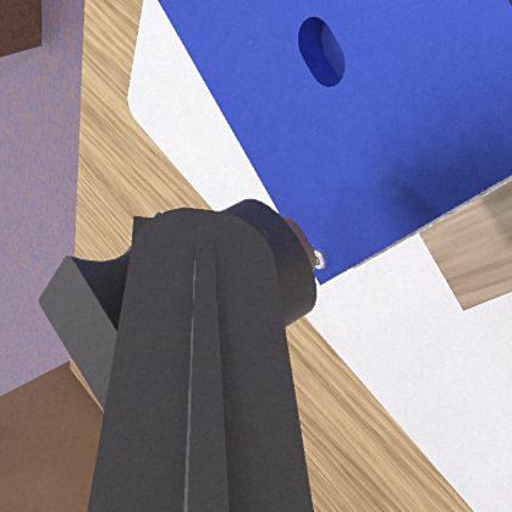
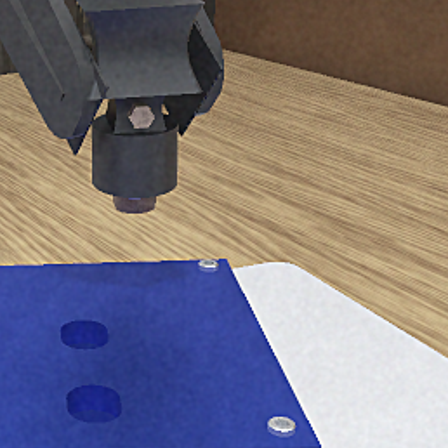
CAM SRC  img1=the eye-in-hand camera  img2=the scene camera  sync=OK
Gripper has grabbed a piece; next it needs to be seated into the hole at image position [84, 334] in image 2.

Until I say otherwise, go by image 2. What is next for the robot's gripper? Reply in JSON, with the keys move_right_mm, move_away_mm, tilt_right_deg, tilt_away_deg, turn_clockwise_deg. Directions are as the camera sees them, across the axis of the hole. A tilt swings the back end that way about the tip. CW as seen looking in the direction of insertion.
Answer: {"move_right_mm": -11.0, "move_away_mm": -31.8, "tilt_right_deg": 1, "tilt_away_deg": -2, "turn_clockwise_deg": 2}
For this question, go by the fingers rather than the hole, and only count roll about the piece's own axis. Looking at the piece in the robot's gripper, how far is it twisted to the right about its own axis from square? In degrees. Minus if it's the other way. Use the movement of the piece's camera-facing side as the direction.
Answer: -23
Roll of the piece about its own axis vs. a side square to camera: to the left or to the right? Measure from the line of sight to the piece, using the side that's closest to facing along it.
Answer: Right
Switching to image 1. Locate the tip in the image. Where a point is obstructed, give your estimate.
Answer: (294, 245)
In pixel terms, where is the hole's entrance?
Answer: (320, 52)
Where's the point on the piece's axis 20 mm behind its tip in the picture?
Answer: (220, 287)
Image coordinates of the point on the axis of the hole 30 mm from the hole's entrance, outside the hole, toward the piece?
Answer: (203, 94)
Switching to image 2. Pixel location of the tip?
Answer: (134, 205)
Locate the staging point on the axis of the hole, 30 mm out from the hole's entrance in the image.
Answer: (83, 206)
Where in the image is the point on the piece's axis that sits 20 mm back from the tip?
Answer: (134, 123)
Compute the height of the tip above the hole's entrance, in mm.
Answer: 18.7
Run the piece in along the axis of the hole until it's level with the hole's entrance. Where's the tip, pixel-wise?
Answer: (132, 276)
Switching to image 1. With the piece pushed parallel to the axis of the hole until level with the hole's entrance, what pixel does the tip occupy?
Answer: (358, 213)
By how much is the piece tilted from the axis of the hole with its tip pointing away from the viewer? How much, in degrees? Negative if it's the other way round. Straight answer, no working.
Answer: 1
